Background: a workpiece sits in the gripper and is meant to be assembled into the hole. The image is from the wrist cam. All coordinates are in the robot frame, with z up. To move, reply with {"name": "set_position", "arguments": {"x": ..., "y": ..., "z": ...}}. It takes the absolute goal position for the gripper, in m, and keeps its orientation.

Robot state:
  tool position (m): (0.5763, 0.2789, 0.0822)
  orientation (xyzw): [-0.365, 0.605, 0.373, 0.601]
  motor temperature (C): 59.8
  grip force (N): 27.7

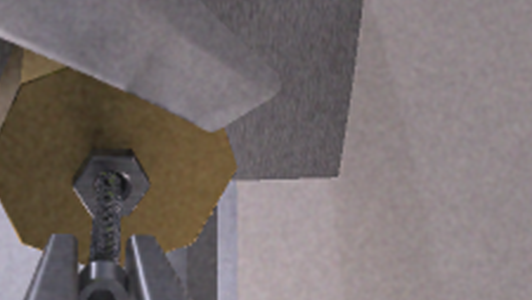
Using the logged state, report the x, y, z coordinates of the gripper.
(0.5763, 0.2789, 0.0822)
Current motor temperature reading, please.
59.8 C
